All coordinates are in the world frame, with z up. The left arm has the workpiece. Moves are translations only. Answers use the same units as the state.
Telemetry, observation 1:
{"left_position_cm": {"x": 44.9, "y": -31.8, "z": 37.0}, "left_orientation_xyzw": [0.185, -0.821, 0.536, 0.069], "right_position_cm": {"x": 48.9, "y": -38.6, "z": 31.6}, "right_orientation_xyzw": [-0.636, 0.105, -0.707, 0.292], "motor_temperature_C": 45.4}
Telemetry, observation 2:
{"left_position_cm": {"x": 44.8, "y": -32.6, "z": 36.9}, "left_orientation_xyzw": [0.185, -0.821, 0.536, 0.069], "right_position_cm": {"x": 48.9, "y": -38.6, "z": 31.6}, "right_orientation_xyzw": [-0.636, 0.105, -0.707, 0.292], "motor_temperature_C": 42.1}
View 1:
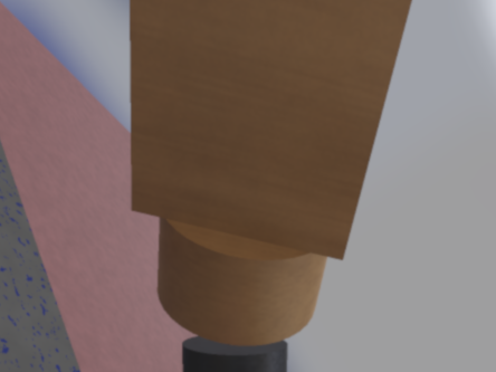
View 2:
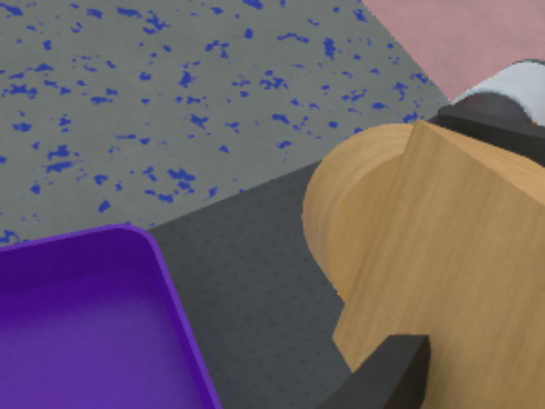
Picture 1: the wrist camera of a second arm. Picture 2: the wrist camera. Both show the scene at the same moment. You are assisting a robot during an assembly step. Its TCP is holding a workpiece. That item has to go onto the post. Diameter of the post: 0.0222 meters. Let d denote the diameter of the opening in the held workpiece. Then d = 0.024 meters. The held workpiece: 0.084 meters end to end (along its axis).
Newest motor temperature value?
42.1 C

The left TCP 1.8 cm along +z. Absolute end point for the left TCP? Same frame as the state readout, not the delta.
{"x": 44.8, "y": -32.6, "z": 38.7}
